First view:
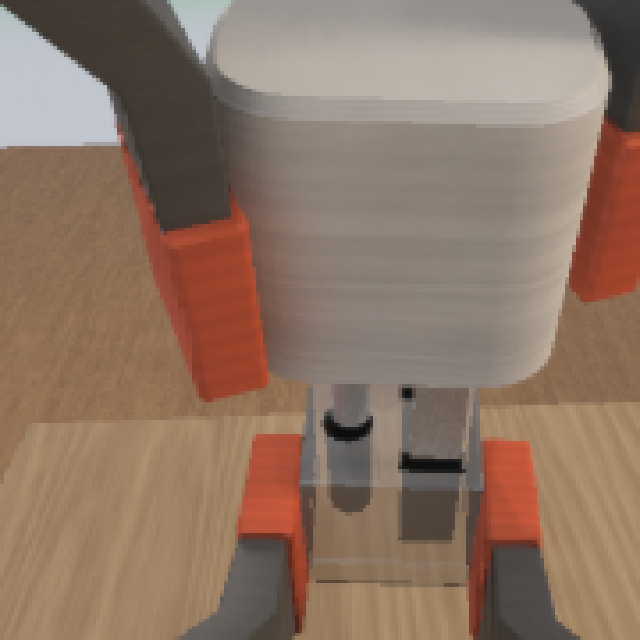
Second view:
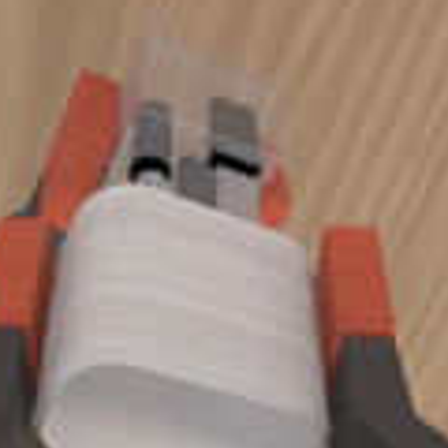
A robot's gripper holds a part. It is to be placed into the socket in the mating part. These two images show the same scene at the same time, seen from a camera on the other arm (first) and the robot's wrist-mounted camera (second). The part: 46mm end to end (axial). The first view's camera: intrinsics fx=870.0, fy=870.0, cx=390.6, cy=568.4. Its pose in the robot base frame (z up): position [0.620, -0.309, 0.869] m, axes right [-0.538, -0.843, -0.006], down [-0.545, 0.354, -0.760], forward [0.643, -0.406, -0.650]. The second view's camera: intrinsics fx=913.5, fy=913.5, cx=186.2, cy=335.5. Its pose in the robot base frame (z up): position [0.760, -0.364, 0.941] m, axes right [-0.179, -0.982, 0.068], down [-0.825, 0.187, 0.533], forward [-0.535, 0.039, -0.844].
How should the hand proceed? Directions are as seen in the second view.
It's lined up and straight, so push it straight in.
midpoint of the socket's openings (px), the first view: [392, 424]
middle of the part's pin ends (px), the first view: [395, 417]
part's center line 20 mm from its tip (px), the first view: [399, 290]
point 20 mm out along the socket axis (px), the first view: [396, 300]
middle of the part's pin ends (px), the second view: [187, 194]
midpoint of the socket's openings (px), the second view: [185, 186]
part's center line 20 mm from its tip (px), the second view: [184, 285]
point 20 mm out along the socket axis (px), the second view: [183, 275]
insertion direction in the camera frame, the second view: [0.01, -0.73, 0.68]
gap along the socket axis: 2 mm
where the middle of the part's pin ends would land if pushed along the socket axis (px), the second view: [187, 188]
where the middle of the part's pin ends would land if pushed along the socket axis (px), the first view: [395, 425]

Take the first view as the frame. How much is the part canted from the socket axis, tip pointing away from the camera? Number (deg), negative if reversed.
0

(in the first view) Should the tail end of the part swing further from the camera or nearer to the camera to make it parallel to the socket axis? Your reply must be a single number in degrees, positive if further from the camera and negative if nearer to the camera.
0
